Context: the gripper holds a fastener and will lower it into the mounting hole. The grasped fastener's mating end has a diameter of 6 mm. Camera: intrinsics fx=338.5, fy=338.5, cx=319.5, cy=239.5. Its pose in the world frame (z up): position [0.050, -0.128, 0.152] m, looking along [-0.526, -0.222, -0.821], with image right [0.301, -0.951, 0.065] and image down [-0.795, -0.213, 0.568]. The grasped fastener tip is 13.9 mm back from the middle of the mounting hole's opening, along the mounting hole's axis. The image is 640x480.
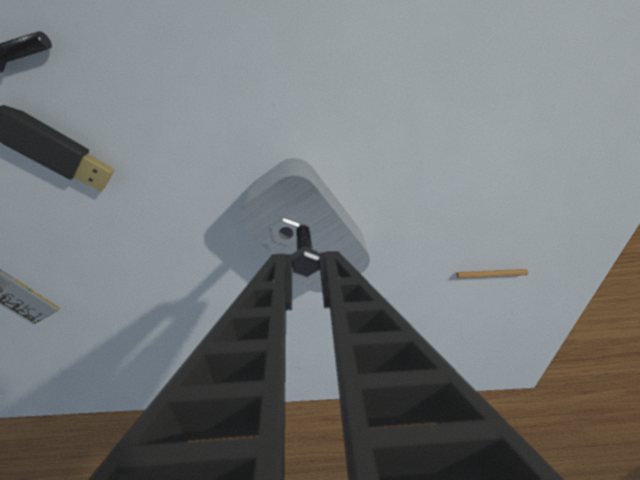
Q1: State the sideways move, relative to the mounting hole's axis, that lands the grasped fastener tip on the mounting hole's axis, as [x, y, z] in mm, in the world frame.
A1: [-12.2, 4.3, 0.0]
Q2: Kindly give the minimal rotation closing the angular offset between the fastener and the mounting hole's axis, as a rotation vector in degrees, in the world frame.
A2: [0, -5, 0]
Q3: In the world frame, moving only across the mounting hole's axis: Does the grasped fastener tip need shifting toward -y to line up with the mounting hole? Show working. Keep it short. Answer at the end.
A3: Move to the right ≈ -7.4 mm, along [0.26, -0.96, 0.00]
Move away from the viewer ≈ 10.6 mm, along [-0.96, -0.26, 0.00]
y: -7.4 × -0.96 + 10.6 × -0.26 = 4.3 mm
Final answer: no
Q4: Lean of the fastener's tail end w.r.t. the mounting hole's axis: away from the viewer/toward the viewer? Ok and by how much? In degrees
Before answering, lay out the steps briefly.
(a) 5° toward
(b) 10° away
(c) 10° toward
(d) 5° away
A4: Leading end at (303, 230)
20 mm back along its center line: (305, 256)
If it were straight, that would be at (304, 260)
The difference has a component of 3.5 px toward the viewer
At about 2.19 px/mm, that's 3.5 / 2.19 = 1.6 mm
Its tail end leans asin(1.6 / 20) = 5° that way, so its leading end points away from the viewer
Final answer: a
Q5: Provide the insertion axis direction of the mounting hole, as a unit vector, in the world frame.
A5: [0.00, 0.00, -1.00]
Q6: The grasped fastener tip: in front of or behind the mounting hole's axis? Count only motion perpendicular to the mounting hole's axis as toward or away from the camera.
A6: in front
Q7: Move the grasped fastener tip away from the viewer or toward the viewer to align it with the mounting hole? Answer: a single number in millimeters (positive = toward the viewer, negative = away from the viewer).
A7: -10.6
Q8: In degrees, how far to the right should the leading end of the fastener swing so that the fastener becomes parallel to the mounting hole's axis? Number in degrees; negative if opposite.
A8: 1
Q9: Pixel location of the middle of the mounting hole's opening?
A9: (286, 233)
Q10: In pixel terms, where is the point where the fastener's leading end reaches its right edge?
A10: (310, 230)
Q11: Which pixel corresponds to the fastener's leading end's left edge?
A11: (295, 230)
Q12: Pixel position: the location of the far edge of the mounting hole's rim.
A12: (286, 239)
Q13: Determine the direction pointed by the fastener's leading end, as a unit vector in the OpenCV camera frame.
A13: [-0.08, -0.50, 0.86]
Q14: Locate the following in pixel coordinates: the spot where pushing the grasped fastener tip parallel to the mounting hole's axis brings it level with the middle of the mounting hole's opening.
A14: (302, 213)
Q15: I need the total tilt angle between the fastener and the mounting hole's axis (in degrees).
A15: 5°
